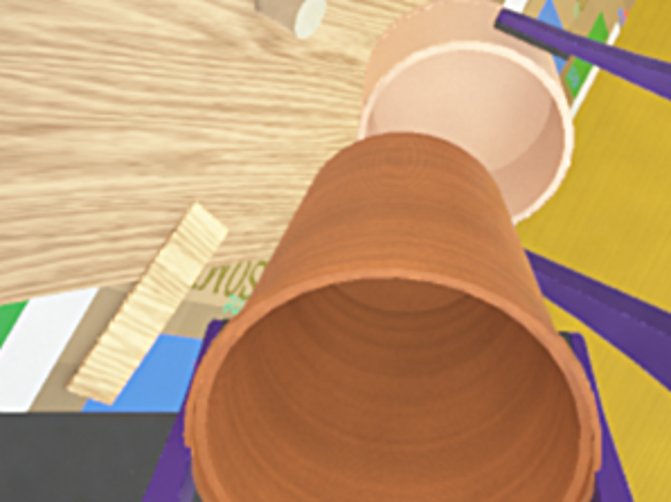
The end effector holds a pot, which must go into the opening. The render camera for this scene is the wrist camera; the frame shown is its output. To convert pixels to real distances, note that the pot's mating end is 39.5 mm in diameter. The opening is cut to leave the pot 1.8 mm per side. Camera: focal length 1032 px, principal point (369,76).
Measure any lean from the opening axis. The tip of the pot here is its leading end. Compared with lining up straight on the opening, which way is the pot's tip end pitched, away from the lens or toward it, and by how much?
Away from the lens, 2°

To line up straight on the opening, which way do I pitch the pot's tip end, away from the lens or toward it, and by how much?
Toward the lens, 2°

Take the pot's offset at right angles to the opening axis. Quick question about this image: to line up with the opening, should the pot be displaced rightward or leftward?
It should be displaced rightward.

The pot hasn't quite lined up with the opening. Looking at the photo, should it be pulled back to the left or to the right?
It should be pulled back to the right.

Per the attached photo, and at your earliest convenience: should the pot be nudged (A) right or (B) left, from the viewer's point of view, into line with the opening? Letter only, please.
A

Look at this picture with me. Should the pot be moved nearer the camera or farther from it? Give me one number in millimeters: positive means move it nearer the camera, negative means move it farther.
+3.1 mm
